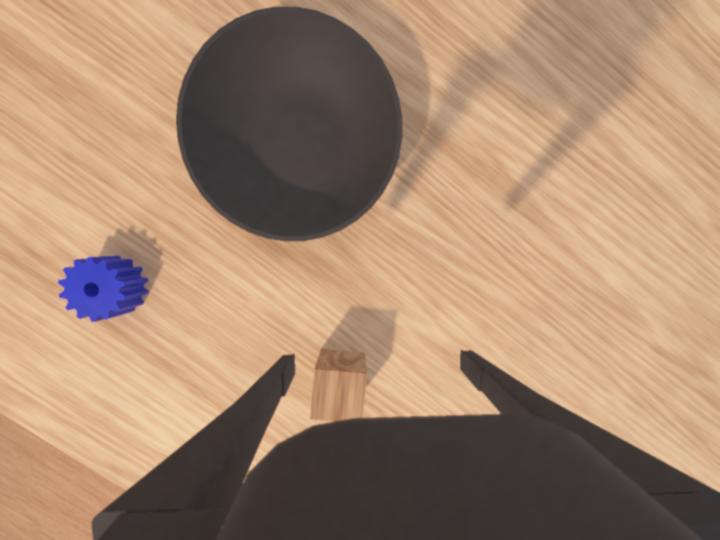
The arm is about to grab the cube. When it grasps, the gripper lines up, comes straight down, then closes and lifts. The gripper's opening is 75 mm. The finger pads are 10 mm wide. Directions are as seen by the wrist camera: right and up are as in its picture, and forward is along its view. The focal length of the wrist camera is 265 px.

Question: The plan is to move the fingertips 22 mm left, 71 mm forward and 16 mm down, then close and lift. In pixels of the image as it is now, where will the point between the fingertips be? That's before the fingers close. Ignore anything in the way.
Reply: (341, 349)

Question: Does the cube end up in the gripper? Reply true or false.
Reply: false
